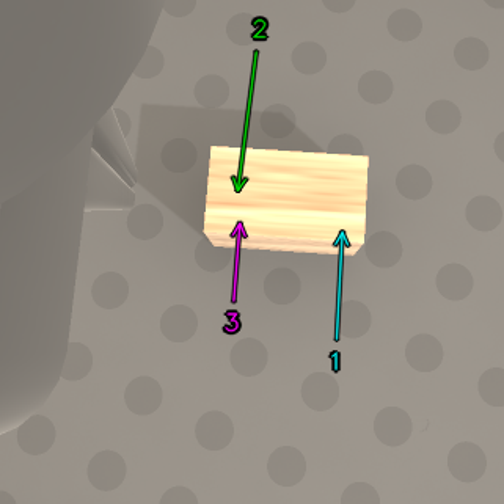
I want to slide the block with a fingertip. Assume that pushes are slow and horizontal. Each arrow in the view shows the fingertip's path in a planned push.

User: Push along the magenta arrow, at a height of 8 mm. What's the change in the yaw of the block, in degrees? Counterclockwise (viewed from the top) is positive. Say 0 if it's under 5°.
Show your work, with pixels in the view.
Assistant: The push goes from (233, 301) to (239, 223).
In the view, it goes mostly up.
The center of mass is at (286, 204).
The push's line passes left of the center of mass.
Pushing up, left of the center of mass, turns it clockwise.
Answer: -31
